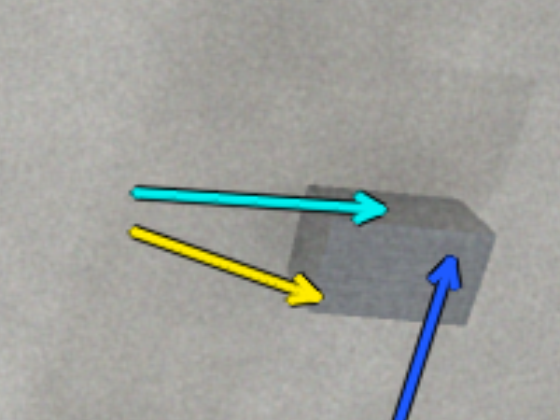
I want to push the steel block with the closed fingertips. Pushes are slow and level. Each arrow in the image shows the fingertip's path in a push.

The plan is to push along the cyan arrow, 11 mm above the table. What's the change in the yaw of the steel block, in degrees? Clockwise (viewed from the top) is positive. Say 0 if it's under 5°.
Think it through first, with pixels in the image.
The push goes from [136, 192] to [380, 209].
In the image, it goes mostly right.
The center of mass is at [385, 254].
The push's line passes above the center of mass.
Pushing right, above the center of mass, turns it clockwise.
Answer: 28
